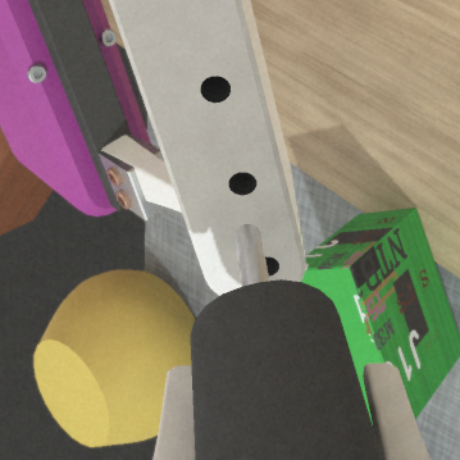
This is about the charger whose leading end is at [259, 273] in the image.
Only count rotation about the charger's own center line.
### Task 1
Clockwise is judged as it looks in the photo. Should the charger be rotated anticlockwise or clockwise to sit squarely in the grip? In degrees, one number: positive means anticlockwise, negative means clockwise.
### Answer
-14
